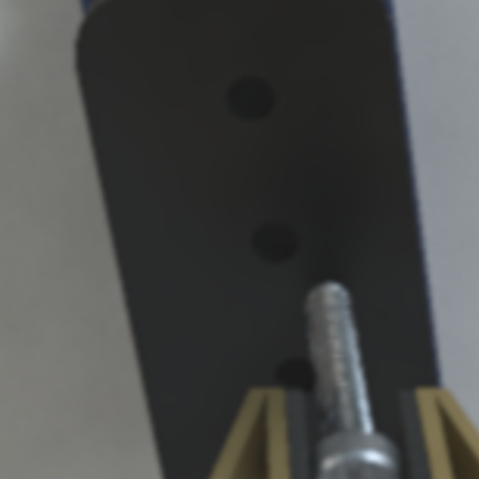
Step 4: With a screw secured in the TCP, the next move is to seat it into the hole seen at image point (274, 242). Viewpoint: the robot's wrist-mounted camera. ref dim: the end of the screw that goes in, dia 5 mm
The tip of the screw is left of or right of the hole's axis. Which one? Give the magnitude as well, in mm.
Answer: Right, 5.3 mm
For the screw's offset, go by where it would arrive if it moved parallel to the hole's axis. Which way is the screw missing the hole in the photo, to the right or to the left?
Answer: It's missing it to the right.
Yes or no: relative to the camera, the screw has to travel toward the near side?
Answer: Yes
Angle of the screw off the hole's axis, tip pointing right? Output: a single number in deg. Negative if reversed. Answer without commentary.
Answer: -1
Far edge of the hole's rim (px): (276, 263)
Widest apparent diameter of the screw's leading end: 43 px
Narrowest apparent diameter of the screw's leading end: 36 px
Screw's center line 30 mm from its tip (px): (354, 475)
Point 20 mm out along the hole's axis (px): (280, 346)
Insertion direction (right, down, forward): [0.00, -0.37, 0.93]
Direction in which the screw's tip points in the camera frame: [-0.02, -0.37, 0.93]
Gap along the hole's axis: 0.2 mm
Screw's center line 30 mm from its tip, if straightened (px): (347, 476)
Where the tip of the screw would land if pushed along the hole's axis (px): (327, 301)
